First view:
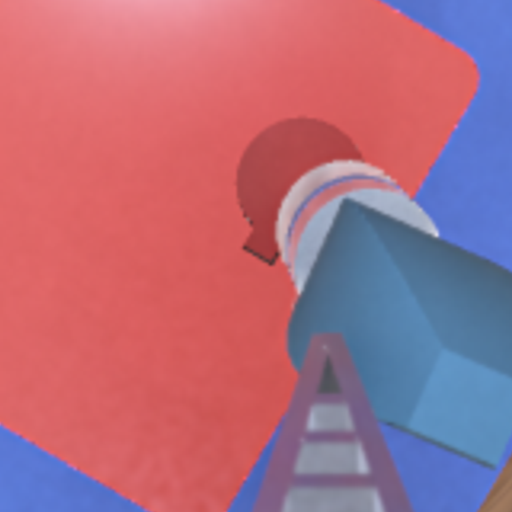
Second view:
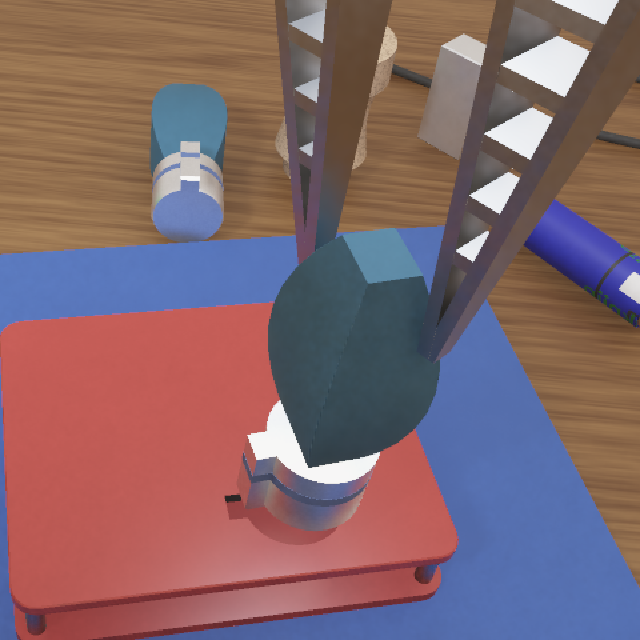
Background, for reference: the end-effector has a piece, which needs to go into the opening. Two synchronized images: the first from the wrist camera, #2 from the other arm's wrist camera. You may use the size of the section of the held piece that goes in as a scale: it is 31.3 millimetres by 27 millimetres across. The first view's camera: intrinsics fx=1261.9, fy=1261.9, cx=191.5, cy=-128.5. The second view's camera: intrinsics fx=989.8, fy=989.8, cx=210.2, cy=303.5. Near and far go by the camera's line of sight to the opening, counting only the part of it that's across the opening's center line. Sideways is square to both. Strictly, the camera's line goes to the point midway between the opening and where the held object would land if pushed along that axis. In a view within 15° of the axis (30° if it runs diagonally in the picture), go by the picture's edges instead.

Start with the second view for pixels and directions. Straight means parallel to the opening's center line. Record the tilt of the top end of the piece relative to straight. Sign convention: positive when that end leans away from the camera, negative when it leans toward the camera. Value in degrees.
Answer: -2°
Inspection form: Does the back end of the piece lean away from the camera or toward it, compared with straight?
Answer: The back end leans 2° toward the camera.
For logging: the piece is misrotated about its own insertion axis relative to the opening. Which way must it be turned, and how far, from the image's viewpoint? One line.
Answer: clockwise 6 degrees
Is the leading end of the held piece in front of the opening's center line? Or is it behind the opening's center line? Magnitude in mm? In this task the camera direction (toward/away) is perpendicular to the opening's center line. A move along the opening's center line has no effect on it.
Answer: 7 mm in front
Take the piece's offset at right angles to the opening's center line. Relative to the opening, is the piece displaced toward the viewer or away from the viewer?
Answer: Toward the viewer
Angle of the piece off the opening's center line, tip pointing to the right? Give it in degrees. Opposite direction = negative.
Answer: -2
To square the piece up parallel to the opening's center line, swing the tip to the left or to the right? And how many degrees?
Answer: 2 deg right
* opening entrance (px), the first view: (301, 182)
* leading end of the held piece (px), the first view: (344, 227)
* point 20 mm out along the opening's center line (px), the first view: (313, 208)
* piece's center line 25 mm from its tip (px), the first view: (373, 269)
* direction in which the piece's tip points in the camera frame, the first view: [-0.08, -0.01, 1.00]
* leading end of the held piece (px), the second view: (307, 485)
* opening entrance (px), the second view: (293, 500)
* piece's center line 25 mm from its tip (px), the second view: (326, 427)
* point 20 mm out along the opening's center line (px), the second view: (303, 455)
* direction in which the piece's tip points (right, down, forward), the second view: [-0.10, 0.67, 0.73]
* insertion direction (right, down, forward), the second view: [-0.07, 0.71, 0.70]
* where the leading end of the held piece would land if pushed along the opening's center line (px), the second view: (298, 524)
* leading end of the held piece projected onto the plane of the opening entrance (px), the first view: (331, 203)
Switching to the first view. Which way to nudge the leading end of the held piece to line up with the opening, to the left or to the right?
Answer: left
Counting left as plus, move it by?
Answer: 4 mm
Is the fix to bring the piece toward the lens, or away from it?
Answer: Toward the lens, 7 mm.
